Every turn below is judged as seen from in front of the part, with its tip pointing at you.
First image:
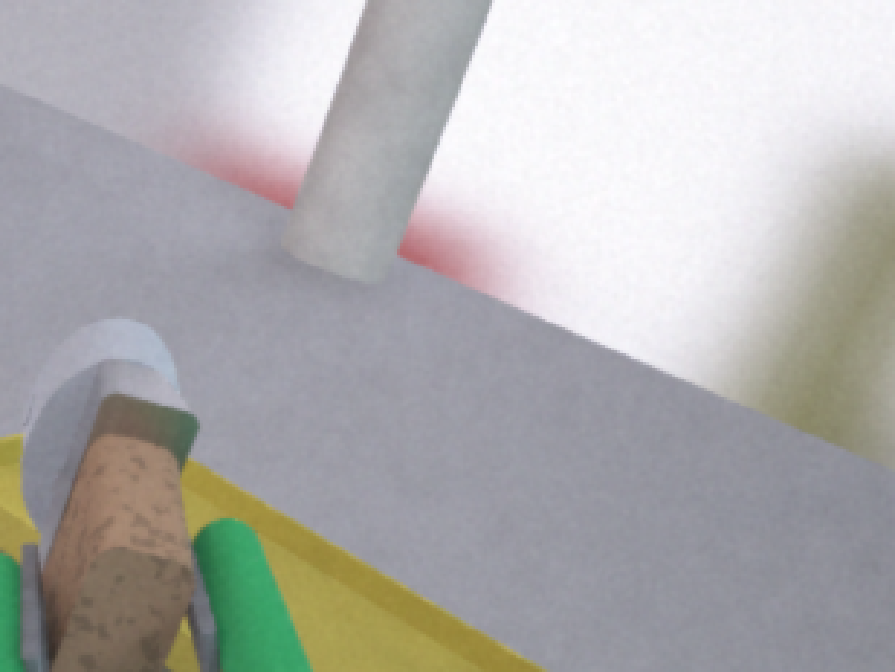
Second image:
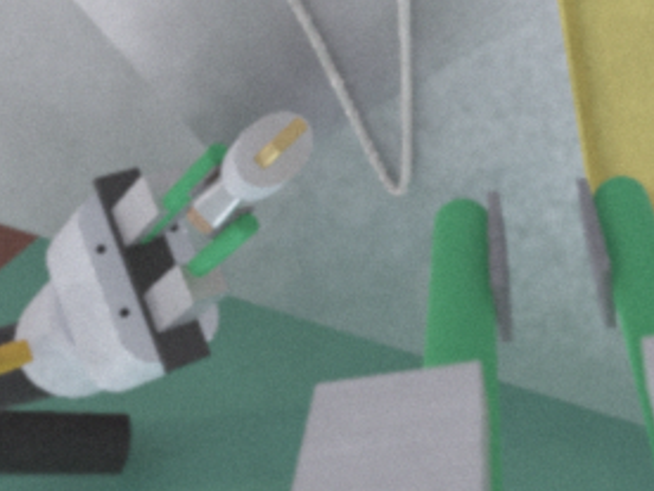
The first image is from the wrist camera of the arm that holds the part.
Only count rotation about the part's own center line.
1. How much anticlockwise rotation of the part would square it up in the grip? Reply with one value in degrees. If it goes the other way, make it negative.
-25
